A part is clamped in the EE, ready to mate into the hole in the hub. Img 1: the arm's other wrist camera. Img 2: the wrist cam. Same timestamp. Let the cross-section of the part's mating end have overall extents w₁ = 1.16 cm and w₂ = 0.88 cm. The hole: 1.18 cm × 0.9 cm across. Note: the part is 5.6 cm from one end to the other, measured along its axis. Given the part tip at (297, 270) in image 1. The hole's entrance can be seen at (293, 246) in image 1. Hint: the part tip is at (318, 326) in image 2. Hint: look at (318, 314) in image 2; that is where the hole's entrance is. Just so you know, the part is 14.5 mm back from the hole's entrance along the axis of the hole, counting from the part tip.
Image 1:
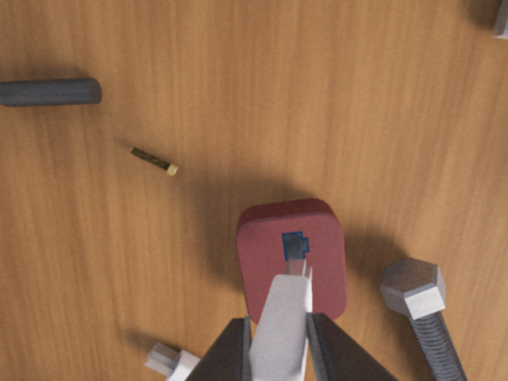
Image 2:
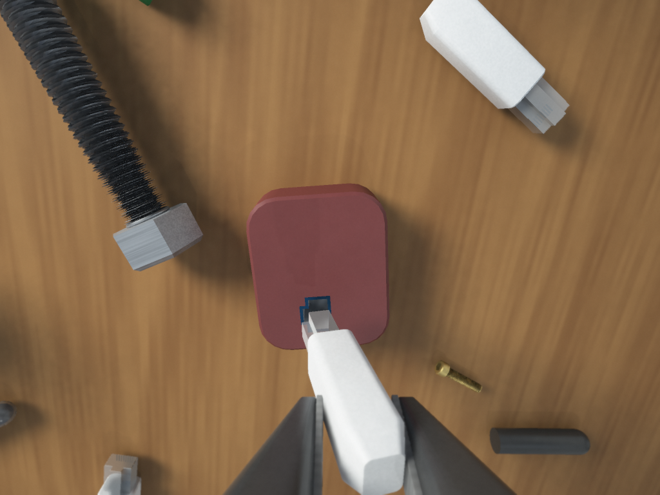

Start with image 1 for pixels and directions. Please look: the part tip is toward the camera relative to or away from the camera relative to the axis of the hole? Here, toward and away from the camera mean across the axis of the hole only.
Away
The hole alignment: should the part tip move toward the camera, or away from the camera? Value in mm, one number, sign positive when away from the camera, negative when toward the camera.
-3.2
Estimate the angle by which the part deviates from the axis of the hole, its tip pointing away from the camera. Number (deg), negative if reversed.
3
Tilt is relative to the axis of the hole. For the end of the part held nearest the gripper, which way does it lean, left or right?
left
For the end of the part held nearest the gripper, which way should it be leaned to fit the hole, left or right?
right
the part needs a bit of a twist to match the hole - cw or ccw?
ccw
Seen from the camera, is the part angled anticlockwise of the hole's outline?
No
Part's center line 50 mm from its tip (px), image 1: (274, 375)
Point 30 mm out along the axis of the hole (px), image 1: (302, 287)
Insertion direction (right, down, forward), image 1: [0.02, -0.31, 0.95]
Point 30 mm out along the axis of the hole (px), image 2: (318, 364)
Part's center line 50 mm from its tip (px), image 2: (372, 450)
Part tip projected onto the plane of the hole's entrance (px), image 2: (318, 306)
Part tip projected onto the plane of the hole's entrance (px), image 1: (294, 253)
